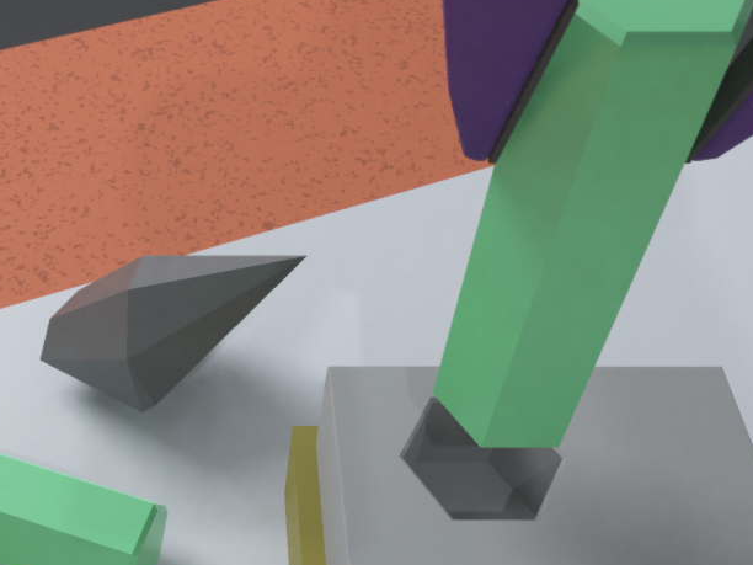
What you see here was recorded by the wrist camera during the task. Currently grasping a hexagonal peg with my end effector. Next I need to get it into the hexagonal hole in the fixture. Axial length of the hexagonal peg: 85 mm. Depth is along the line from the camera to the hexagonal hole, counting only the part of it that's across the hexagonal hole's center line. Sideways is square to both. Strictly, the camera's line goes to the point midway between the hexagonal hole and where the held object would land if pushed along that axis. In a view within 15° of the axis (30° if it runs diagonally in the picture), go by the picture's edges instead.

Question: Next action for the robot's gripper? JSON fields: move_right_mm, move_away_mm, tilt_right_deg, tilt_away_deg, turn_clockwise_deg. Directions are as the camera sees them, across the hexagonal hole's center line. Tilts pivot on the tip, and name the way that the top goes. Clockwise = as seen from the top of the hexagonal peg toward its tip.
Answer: {"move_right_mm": -0.2, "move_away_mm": 0.4, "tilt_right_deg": 0, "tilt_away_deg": 0, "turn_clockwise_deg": 0}
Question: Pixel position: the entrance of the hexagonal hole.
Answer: [483, 456]
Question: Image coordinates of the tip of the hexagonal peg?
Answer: [505, 396]
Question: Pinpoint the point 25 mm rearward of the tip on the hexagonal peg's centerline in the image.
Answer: [538, 304]
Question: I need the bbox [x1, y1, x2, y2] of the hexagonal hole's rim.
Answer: [407, 399, 560, 518]
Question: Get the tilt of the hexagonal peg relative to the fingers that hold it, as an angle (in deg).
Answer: 19 degrees
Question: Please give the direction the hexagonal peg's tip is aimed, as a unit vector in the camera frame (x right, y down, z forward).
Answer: [0.00, 0.66, 0.75]
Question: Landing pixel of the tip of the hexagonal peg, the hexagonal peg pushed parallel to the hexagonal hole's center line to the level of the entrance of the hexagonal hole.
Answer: [483, 458]
